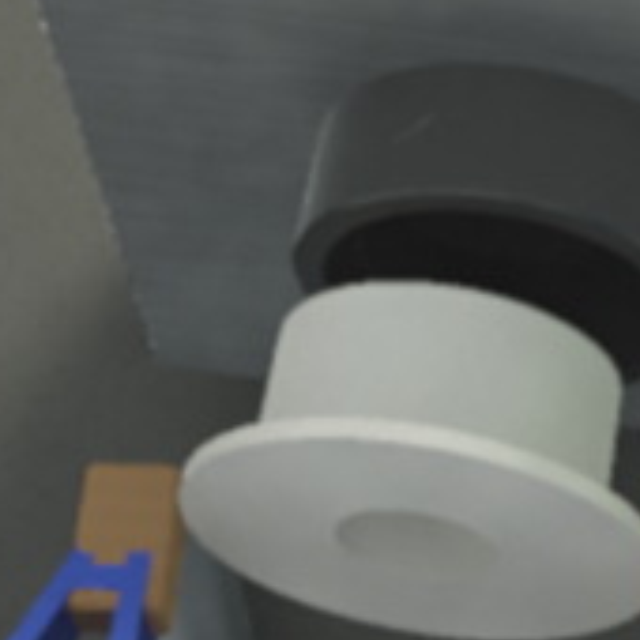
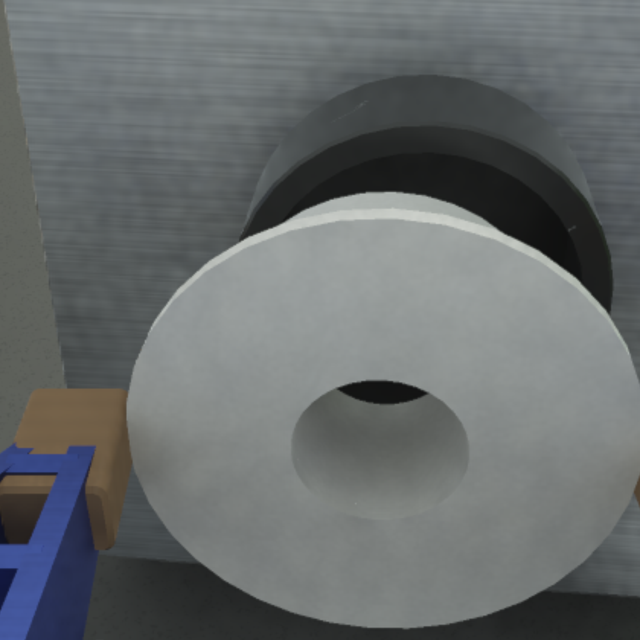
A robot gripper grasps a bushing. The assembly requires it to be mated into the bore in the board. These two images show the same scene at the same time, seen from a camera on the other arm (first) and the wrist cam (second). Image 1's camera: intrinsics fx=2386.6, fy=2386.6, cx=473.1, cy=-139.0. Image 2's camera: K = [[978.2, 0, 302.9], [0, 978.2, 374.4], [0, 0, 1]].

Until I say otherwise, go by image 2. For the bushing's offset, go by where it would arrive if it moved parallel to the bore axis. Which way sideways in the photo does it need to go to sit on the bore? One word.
right
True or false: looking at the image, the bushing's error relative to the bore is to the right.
False
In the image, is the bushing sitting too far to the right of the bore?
No
